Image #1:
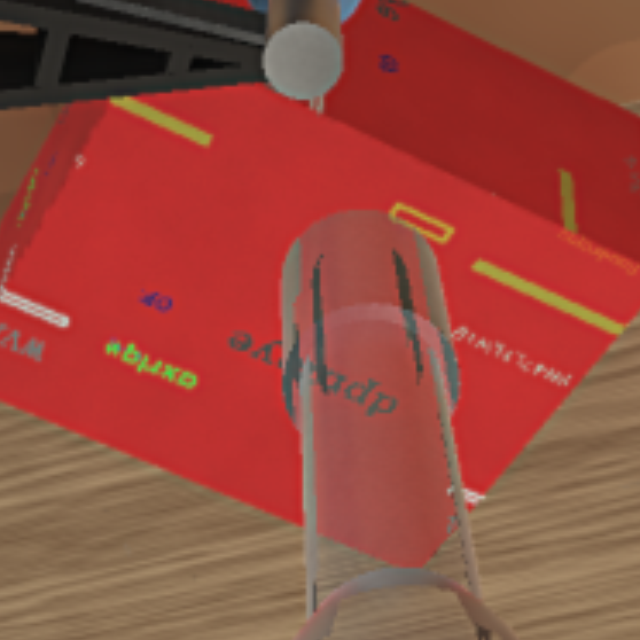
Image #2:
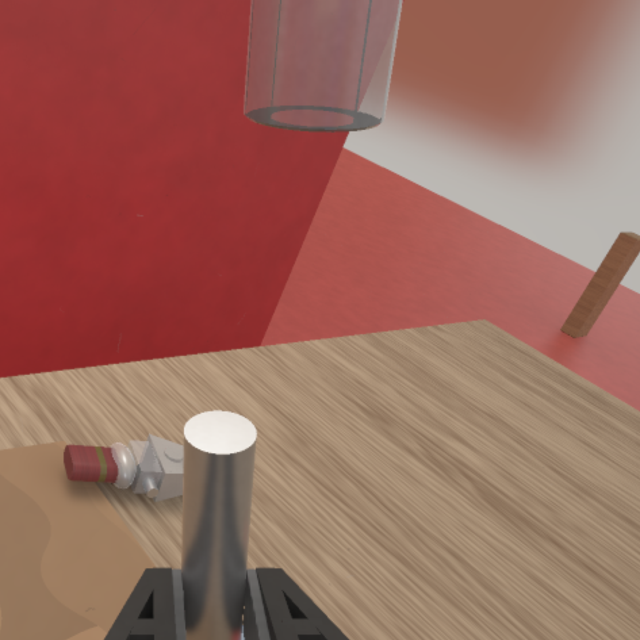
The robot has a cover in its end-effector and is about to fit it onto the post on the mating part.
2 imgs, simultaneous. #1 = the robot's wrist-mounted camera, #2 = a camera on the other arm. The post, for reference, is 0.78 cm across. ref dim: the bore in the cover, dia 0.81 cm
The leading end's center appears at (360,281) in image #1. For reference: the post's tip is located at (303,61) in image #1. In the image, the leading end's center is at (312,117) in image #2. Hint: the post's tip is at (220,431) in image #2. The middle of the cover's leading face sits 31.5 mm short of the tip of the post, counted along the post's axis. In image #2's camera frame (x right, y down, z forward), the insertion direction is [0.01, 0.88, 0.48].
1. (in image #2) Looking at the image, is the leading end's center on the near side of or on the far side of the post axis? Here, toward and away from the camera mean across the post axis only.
far side

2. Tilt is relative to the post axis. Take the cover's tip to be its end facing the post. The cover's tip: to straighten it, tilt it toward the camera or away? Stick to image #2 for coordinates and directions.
Away, by 2°.

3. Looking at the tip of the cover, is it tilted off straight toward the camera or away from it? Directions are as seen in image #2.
Toward

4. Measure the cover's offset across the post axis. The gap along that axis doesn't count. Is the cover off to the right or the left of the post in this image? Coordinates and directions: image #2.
The right

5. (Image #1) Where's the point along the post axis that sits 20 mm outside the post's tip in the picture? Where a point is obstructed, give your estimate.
(302,124)

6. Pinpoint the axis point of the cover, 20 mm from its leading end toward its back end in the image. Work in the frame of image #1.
(372,391)

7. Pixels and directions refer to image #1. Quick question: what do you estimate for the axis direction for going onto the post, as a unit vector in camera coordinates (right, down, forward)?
[0.01, -0.32, 0.95]

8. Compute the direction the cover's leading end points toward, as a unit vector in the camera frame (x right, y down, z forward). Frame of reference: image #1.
[-0.01, -0.35, 0.94]

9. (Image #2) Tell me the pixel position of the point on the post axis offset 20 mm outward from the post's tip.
(228,259)

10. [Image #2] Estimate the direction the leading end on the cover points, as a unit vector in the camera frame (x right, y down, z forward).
[-0.01, 0.89, 0.46]

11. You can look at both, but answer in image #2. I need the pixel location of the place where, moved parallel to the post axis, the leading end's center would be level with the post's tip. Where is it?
(286,392)

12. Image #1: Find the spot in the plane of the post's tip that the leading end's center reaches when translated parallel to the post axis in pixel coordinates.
(352,159)

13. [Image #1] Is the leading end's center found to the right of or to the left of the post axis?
right

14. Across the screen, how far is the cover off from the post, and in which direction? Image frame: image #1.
5 mm to the right
